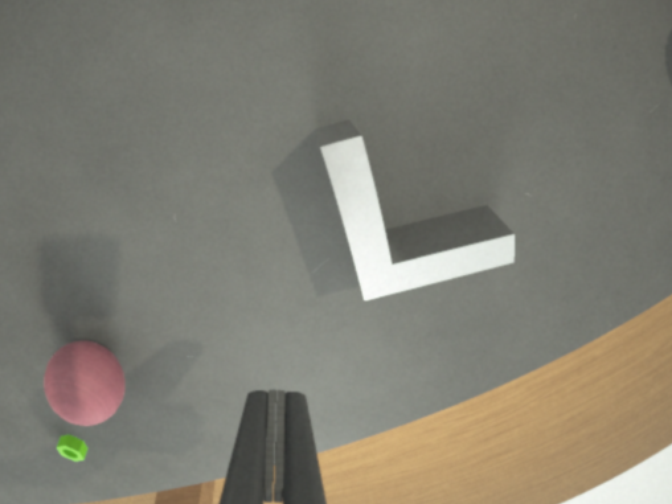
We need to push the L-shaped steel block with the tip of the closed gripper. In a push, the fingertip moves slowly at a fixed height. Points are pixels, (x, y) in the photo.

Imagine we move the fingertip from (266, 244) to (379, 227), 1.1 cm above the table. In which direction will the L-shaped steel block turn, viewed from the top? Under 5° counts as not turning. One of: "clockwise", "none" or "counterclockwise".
none
